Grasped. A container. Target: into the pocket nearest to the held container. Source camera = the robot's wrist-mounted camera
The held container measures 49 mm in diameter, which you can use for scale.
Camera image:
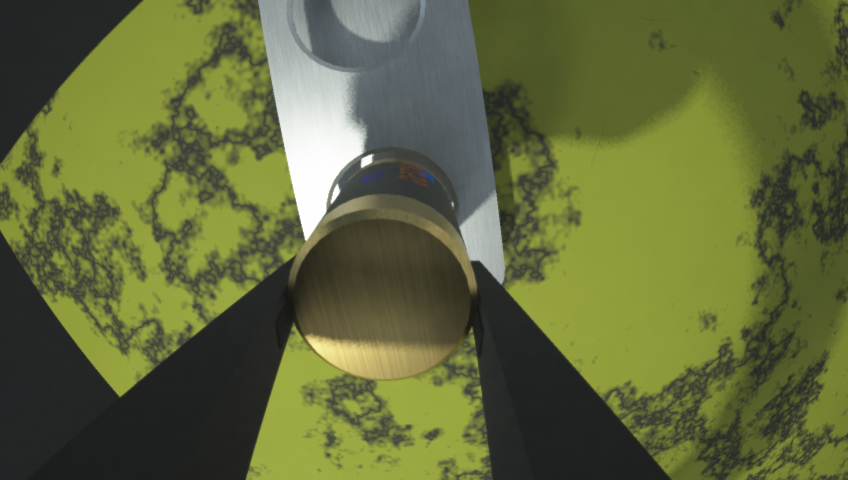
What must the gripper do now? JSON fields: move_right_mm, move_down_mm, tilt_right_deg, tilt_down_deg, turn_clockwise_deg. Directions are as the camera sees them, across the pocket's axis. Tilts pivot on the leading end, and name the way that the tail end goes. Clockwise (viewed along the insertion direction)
{"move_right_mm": -1.2, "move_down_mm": 0.3, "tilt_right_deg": 0, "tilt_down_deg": 0, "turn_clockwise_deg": 0}

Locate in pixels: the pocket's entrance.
x=391, y=213

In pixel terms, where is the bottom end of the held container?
x=394, y=214

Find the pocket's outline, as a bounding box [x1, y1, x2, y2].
[330, 151, 454, 271]

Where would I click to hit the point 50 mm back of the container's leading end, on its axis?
x=388, y=253

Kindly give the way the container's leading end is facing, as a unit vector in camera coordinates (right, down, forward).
[-0.02, -0.31, 0.95]

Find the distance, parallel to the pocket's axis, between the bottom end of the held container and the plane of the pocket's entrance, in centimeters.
0.18 cm

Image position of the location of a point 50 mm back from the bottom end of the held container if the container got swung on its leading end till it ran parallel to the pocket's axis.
x=388, y=253

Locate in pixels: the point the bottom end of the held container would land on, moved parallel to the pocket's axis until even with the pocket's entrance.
x=394, y=213

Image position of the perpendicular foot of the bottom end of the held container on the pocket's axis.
x=391, y=214
